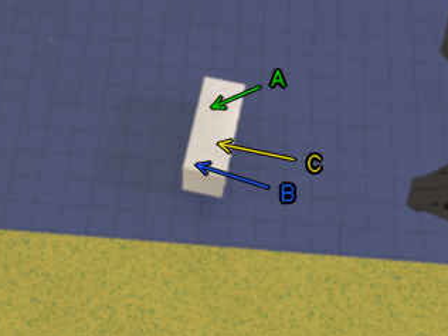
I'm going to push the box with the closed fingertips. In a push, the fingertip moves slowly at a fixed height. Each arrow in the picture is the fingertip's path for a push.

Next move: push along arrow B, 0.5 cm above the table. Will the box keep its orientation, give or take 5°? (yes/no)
no
